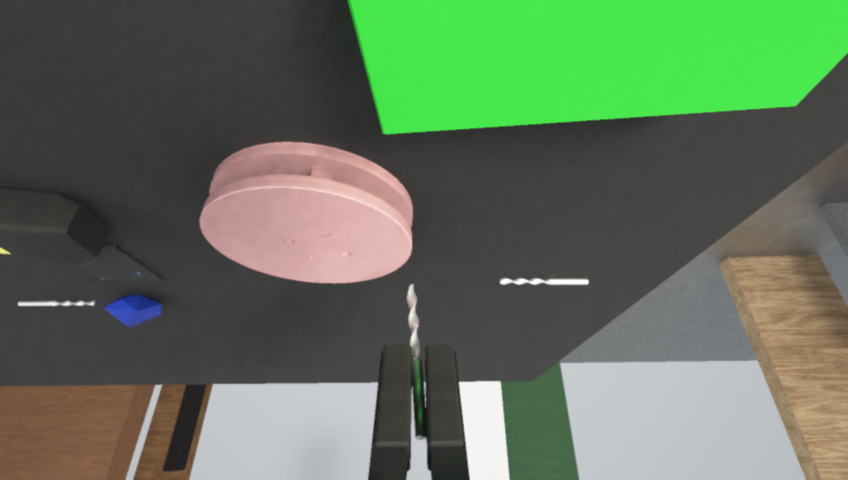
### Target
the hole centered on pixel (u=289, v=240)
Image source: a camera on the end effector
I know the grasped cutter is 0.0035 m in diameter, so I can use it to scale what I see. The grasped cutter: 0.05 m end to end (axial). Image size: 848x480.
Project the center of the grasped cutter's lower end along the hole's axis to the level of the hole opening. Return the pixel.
(411, 248)
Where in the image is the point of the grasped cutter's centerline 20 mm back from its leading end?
(414, 338)
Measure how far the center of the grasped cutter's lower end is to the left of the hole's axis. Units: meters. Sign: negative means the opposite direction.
-0.0447
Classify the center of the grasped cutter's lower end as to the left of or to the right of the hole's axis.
Right
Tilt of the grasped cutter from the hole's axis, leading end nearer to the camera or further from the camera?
Further
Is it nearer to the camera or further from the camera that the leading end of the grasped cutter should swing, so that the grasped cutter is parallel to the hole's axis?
Nearer
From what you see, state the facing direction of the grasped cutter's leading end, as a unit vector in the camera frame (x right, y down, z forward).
[-0.08, -0.75, 0.65]
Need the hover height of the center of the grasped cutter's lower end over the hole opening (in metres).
0.0156
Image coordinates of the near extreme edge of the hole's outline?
(289, 238)
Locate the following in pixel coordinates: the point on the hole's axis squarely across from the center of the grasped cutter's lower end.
(282, 280)
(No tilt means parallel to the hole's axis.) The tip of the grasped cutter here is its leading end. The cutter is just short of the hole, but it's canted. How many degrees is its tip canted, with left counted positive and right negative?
+2°
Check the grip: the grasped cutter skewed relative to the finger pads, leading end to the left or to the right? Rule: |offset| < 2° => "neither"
Left
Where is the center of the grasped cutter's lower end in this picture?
(411, 286)
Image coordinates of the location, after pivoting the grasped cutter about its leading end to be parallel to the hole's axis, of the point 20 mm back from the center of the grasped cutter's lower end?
(410, 343)
